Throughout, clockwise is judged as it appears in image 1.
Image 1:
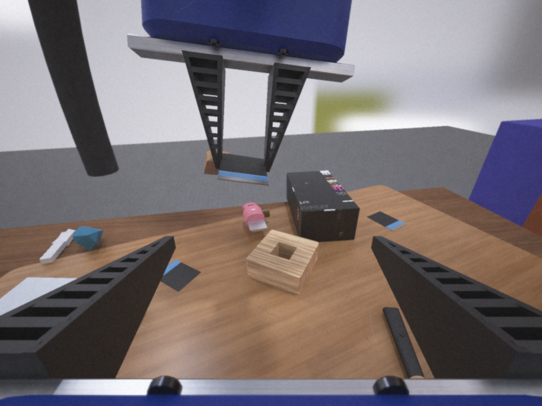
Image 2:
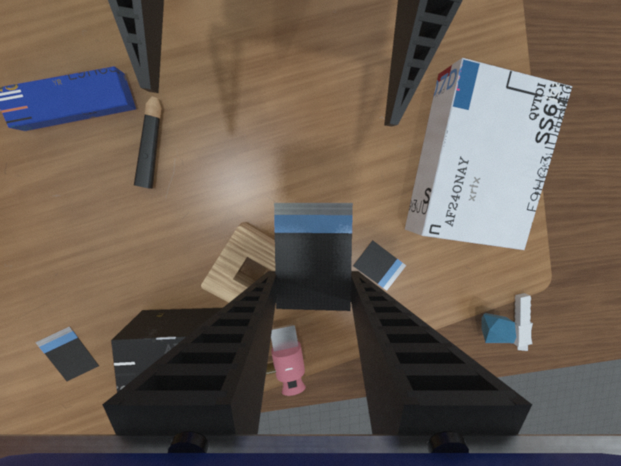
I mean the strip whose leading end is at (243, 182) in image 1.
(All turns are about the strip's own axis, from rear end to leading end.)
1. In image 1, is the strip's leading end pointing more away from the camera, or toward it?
toward
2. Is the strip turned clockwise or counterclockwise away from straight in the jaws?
clockwise
